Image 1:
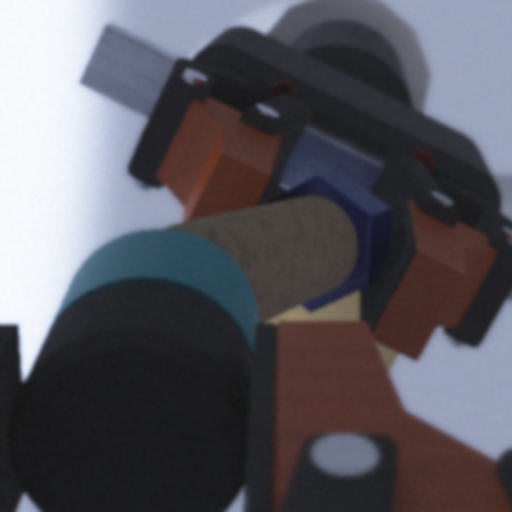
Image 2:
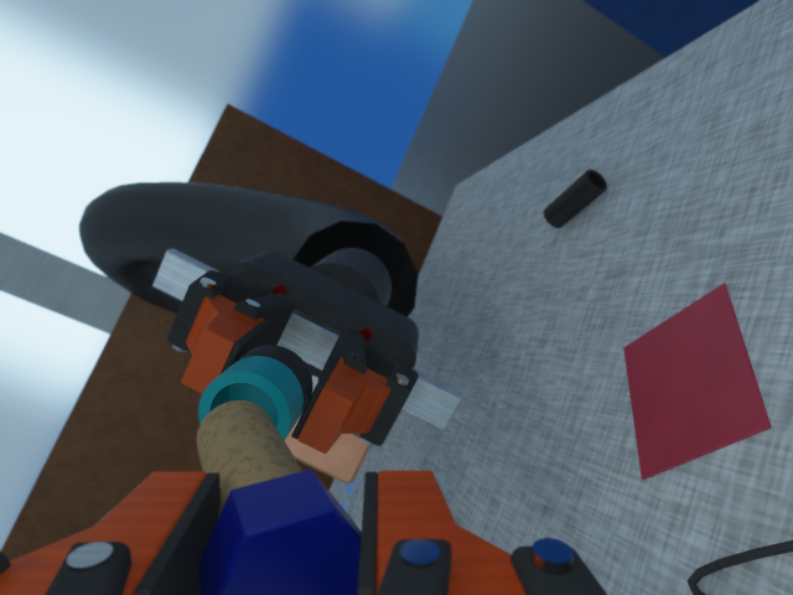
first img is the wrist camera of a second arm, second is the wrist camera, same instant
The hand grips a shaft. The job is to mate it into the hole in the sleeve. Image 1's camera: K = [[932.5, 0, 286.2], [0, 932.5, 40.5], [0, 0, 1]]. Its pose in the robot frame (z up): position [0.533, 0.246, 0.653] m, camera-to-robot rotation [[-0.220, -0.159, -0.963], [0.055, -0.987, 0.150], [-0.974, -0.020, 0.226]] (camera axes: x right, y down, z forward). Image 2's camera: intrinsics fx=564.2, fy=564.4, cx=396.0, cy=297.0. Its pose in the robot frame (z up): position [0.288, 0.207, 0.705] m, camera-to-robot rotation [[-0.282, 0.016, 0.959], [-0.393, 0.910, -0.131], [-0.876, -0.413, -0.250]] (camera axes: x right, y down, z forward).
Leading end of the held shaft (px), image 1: [187, 286]
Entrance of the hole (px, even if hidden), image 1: [160, 320]
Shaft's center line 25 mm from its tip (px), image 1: [269, 258]
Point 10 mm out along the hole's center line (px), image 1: [169, 281]
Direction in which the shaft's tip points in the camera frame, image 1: [-0.41, -0.07, -0.91]
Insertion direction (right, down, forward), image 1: [0.02, 0.19, -0.98]
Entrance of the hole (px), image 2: [243, 416]
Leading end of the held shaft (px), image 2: [235, 436]
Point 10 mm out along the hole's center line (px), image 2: [227, 434]
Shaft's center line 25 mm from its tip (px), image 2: [257, 488]
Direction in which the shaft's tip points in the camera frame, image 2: [-0.41, -0.15, 0.90]
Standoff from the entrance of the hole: 11.9 mm
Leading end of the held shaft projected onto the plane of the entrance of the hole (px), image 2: [254, 414]
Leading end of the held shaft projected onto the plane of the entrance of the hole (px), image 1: [178, 332]
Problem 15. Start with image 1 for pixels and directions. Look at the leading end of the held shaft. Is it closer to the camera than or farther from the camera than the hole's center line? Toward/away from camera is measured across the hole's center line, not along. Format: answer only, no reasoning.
Farther
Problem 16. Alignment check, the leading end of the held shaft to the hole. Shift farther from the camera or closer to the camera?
Closer
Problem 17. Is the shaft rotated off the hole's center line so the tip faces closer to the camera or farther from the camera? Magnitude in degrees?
10 degrees closer
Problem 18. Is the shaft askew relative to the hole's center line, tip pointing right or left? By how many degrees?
28 degrees left
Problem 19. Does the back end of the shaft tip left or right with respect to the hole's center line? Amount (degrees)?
28 degrees right
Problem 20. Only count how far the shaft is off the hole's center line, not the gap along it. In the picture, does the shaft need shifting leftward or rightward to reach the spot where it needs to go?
It needs shifting leftward.
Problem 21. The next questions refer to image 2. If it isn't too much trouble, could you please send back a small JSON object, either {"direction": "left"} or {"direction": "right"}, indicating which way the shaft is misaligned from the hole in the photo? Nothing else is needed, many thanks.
{"direction": "right"}
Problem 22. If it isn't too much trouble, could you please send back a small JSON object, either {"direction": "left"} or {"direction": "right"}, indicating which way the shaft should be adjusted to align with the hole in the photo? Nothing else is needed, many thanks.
{"direction": "left"}
